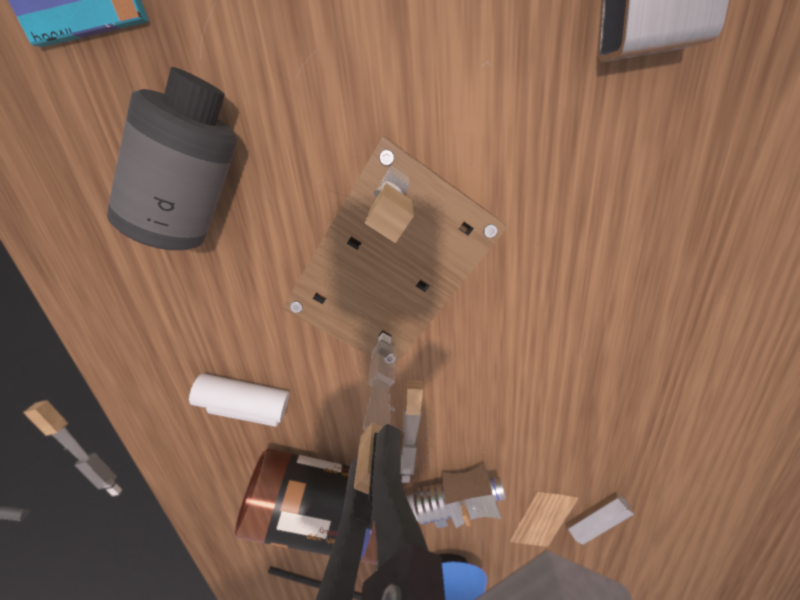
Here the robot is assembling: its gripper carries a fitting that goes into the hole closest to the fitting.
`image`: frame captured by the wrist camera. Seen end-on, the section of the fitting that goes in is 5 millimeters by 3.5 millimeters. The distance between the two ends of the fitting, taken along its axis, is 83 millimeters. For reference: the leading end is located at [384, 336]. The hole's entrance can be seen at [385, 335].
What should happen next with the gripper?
It's lined up and straight, so push it straight in.

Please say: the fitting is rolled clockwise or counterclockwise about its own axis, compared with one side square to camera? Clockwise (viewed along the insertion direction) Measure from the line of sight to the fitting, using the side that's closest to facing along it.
Clockwise

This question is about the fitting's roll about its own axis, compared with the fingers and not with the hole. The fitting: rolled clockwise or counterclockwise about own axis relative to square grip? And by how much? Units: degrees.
Can't tell exactly from this view: somewhere between 21.0° clockwise and 7.0° counterclockwise. A closer look or another angle would help.
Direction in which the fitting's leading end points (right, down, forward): [0.00, -0.44, 0.90]
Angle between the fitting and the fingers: 0.0°
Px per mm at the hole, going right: 2.0
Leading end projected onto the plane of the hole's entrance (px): [385, 335]
